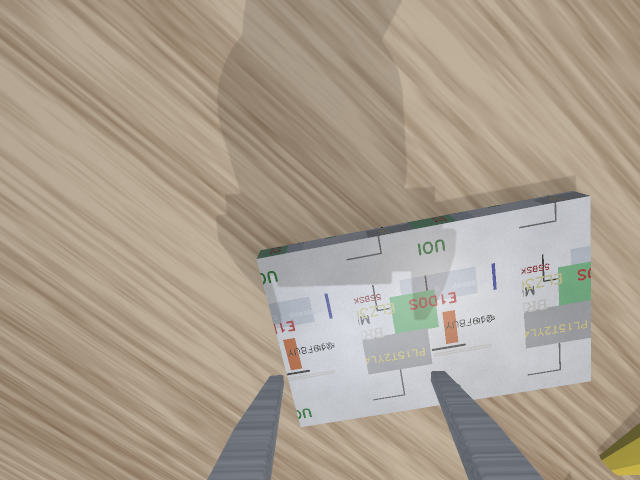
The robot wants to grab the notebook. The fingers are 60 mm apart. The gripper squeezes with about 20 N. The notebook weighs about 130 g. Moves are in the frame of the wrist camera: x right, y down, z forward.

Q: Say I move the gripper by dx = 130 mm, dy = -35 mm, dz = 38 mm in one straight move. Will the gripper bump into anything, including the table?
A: Yes.
